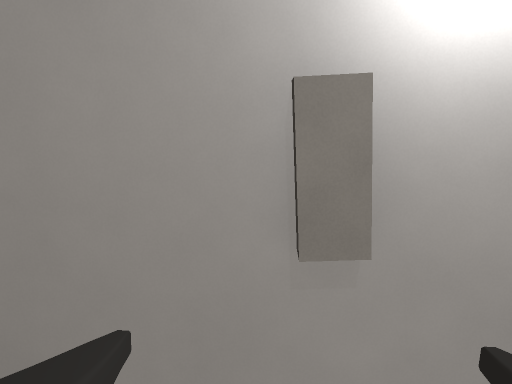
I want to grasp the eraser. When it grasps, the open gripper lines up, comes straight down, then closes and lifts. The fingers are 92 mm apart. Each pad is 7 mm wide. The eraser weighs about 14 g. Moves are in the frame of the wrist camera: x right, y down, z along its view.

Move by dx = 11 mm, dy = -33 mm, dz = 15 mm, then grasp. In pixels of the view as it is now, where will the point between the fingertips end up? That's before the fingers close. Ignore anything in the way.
(331, 220)

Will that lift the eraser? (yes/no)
no
